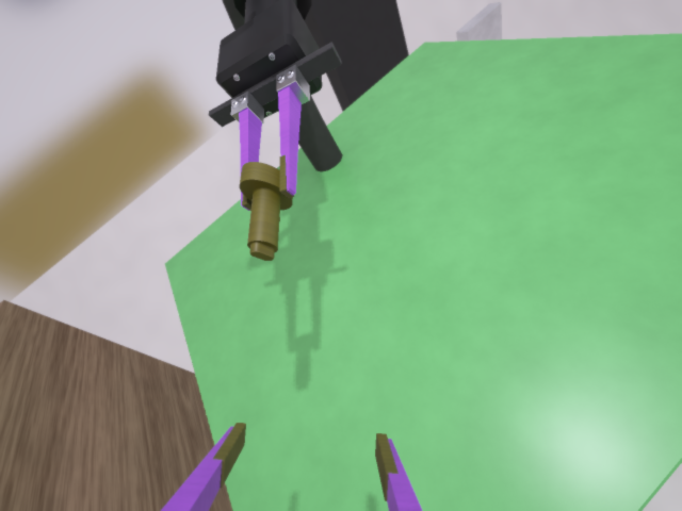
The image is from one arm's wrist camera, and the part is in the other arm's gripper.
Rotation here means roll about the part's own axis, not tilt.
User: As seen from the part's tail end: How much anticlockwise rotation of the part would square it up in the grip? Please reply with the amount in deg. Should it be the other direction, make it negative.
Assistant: +14
